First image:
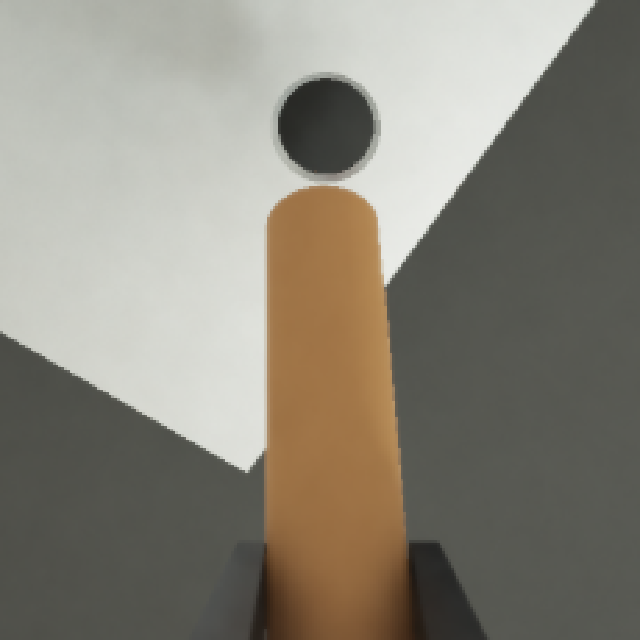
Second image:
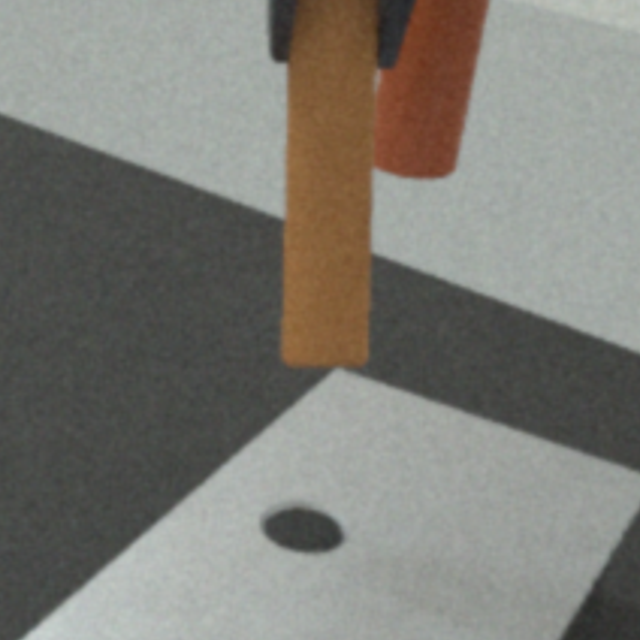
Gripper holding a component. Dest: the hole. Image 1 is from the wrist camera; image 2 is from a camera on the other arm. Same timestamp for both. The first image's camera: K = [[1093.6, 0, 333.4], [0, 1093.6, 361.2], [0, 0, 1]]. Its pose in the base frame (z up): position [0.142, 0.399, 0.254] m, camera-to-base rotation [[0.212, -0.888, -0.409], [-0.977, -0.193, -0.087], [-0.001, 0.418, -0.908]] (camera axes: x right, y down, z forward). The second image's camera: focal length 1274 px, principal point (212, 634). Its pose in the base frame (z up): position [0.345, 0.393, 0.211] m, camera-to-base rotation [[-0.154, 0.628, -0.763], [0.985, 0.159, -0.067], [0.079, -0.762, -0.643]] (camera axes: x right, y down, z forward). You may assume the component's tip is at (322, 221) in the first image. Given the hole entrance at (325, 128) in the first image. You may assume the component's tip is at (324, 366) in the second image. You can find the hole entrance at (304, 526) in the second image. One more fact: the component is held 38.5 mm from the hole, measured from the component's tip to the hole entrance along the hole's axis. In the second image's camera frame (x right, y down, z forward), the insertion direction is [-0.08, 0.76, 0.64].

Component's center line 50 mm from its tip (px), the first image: (333, 474)
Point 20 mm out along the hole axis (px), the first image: (325, 153)
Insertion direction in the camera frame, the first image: [0.00, -0.42, 0.91]
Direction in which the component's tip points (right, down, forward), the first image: [-0.04, -0.79, 0.62]
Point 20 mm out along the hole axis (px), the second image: (315, 454)
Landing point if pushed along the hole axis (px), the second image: (302, 509)
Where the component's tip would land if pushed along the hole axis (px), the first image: (324, 163)
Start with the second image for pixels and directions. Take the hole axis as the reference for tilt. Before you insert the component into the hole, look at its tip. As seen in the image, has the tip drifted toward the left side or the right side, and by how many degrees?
The right side, 7 degrees
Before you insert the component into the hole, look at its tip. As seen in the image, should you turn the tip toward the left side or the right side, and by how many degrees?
The left side, 7 degrees
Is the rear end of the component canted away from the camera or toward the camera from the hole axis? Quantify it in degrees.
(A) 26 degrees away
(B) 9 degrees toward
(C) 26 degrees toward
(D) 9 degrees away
A
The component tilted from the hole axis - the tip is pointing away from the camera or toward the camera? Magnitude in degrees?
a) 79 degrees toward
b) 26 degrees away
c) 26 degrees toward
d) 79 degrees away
c
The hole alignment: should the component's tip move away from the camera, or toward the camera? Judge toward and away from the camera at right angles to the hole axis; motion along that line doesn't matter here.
Toward
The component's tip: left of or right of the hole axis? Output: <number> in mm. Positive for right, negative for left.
-1.1
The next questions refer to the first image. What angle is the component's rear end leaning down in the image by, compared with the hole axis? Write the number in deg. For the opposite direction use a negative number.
27
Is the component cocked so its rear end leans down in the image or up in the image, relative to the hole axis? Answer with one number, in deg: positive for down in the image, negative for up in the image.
27
